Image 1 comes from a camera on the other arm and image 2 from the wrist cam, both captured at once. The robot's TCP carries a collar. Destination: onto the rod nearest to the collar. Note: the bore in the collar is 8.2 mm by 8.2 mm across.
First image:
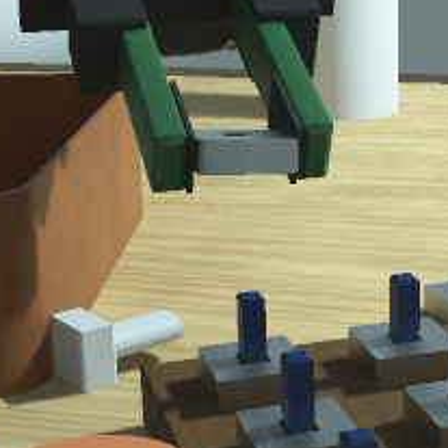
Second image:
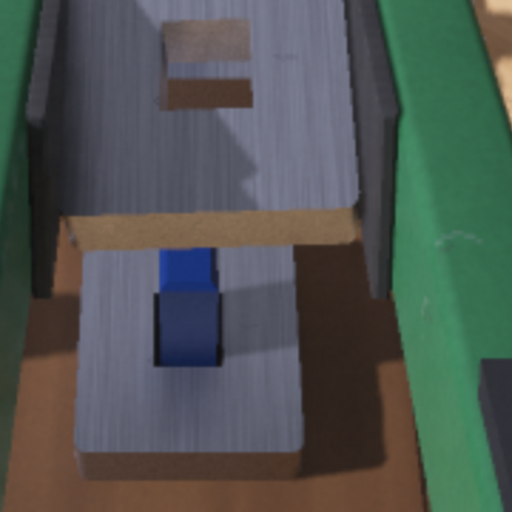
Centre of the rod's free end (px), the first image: (250, 294)
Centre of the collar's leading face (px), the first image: (237, 168)
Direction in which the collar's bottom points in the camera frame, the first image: [-0.02, 0.98, 0.18]
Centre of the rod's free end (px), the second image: (188, 258)
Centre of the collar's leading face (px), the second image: (211, 104)
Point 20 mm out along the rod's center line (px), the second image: (189, 167)
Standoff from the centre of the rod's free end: 34.5 mm
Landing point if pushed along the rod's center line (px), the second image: (207, 269)
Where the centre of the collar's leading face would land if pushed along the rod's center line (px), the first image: (242, 293)
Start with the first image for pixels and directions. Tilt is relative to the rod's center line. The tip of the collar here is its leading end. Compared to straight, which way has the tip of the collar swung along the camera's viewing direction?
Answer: Toward the camera
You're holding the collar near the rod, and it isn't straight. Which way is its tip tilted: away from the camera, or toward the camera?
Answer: toward
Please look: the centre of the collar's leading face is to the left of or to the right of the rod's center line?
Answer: Left
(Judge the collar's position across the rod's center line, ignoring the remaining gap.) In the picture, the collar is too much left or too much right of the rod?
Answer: Too much left
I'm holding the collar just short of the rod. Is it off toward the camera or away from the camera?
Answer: It's off away from the camera.
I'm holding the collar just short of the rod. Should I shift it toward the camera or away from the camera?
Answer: I should shift it toward the camera.
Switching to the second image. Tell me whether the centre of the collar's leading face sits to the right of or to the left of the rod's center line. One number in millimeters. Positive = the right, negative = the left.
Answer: 2.1
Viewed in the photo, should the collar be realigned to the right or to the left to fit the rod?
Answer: Left
